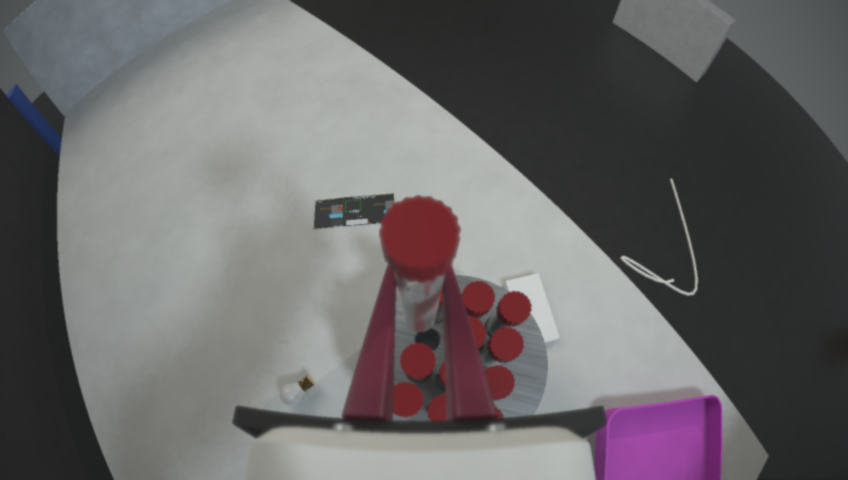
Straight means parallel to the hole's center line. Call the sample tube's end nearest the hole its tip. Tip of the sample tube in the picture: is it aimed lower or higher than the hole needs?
higher

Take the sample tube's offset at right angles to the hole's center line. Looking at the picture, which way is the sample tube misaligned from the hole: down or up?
Down

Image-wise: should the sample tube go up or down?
Up

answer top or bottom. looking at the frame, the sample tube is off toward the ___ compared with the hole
bottom

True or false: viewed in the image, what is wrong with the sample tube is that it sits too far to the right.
False
